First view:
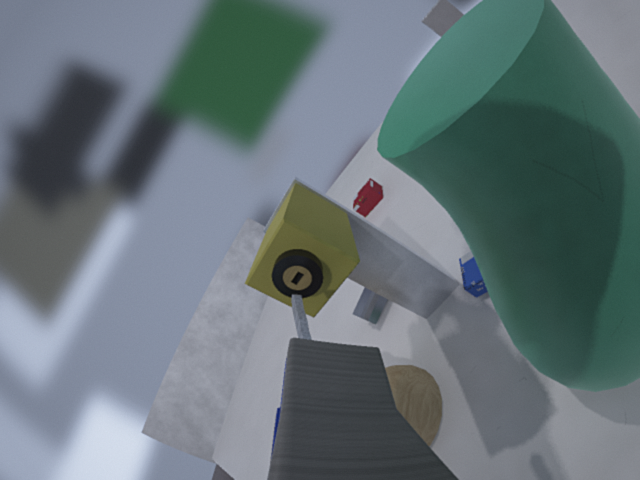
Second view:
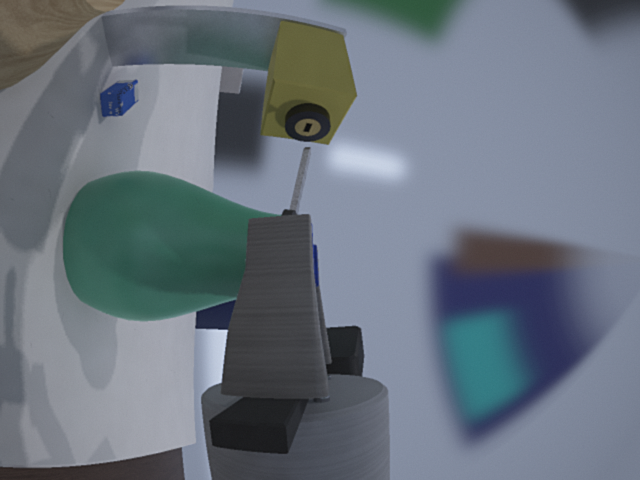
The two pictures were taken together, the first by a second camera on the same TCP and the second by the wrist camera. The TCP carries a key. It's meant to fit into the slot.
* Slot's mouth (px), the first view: (297, 278)
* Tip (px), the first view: (295, 296)
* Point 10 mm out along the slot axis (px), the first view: (295, 292)
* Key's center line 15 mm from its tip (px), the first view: (301, 323)
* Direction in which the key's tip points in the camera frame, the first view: [-0.21, -0.44, 0.87]
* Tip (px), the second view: (308, 148)
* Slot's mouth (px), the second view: (307, 127)
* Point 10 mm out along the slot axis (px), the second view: (308, 143)
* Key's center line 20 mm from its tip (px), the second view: (299, 186)
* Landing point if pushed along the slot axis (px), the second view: (307, 127)
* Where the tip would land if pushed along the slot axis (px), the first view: (297, 278)
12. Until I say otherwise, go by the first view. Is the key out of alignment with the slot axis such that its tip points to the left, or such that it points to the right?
Left
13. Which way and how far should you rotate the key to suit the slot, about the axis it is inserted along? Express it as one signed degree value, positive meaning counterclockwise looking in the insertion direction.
-21.1°
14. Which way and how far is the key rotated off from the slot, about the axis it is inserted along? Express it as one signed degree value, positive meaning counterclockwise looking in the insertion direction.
+21.1°
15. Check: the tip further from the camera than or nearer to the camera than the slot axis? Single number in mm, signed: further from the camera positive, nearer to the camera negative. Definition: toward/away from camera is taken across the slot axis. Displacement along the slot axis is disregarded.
-0.1
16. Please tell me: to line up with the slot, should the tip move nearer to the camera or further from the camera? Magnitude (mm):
Further, 0.1 mm
